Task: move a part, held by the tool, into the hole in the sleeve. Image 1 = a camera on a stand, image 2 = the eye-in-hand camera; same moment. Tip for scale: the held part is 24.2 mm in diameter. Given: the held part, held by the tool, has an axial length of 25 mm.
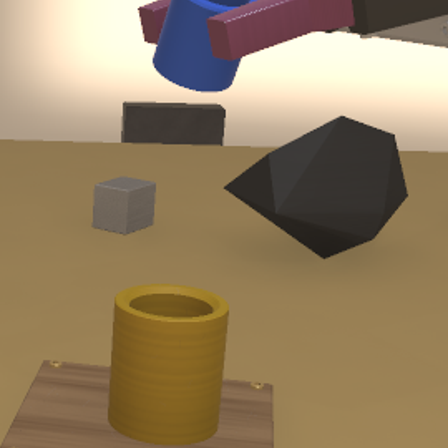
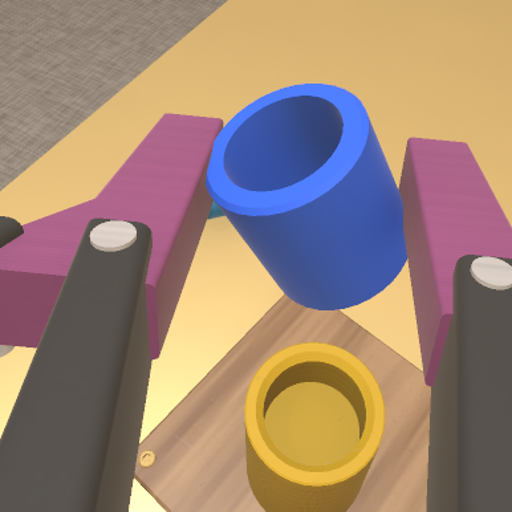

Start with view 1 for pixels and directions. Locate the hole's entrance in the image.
[171, 301]

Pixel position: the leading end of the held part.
[192, 69]

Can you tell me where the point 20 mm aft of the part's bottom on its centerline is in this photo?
[213, 7]

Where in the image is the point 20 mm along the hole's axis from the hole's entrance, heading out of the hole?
[176, 239]

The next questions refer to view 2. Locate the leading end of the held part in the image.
[340, 243]

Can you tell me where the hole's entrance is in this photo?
[315, 407]

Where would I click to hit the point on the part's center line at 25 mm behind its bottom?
[281, 140]

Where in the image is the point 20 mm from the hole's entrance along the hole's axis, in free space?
[321, 373]

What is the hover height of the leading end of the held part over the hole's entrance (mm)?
71.7 mm

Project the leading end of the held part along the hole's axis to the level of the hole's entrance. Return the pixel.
[311, 410]

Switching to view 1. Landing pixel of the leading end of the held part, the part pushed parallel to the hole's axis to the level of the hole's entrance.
[175, 302]

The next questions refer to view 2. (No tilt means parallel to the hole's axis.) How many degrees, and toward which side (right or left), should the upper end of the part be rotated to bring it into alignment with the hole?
24° to the right

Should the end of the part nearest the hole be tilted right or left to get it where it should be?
left

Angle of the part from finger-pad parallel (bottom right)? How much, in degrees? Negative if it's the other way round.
24

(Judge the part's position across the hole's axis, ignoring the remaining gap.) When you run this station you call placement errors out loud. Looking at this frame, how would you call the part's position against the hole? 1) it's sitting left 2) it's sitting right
1

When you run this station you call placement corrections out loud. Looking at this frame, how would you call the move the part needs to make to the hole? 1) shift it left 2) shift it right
2

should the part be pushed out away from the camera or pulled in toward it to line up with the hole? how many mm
pushed out away from the camera, 0.8 mm

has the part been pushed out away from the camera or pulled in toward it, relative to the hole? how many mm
pulled in toward the camera, 0.8 mm

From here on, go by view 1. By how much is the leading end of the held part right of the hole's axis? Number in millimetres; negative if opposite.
1.1

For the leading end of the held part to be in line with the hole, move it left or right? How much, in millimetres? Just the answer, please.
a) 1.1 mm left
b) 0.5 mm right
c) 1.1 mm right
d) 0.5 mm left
a
